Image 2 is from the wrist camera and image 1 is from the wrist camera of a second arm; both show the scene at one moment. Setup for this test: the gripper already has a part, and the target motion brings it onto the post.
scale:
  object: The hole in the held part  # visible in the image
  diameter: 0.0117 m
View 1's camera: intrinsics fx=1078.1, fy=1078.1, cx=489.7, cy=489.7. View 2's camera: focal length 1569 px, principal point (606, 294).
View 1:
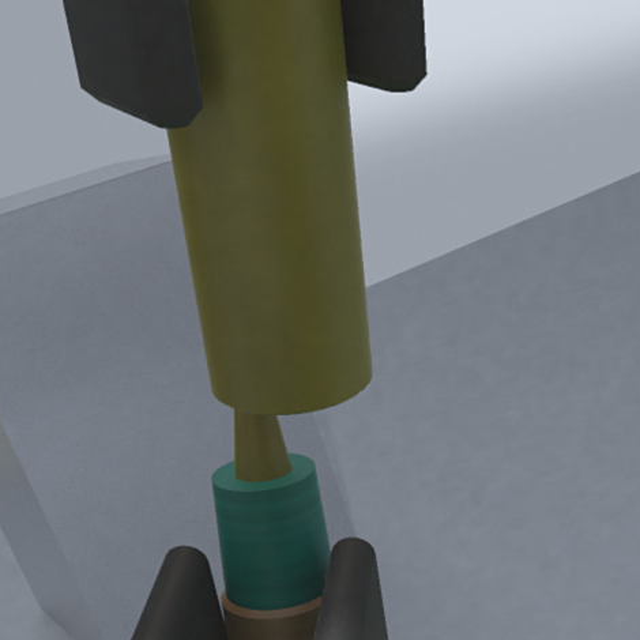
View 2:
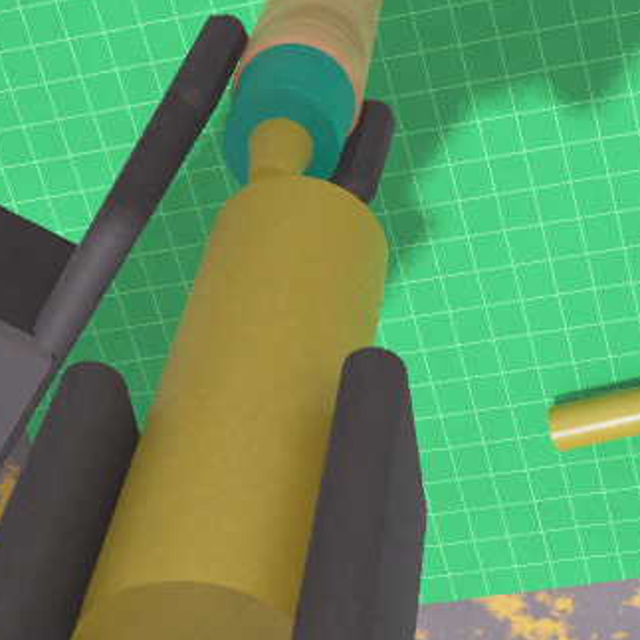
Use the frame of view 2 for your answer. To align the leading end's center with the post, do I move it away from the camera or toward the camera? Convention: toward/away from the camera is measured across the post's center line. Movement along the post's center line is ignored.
toward
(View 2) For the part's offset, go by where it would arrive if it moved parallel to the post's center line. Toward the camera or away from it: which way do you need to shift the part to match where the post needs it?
Toward
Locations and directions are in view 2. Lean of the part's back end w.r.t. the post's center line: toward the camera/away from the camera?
away
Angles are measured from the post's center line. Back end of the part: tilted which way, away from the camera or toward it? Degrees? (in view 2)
Away from the camera, 8°
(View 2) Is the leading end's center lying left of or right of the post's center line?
right
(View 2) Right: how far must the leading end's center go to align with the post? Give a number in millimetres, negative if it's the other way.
-3.6
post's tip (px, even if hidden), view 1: (251, 390)
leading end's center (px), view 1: (293, 381)
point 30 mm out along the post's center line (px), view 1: (196, 28)
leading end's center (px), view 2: (300, 249)
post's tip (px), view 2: (269, 184)
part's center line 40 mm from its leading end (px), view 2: (207, 619)
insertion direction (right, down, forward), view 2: [-0.07, -0.45, 0.89]
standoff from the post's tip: 1.5 mm
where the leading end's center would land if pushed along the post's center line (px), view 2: (302, 241)
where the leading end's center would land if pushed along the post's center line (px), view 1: (295, 398)
